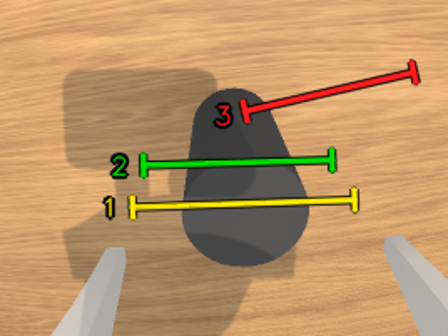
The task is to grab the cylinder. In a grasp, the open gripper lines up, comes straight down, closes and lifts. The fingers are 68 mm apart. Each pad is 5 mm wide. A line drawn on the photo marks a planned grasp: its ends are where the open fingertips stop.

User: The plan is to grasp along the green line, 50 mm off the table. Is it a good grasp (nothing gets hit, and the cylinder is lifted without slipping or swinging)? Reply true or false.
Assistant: true
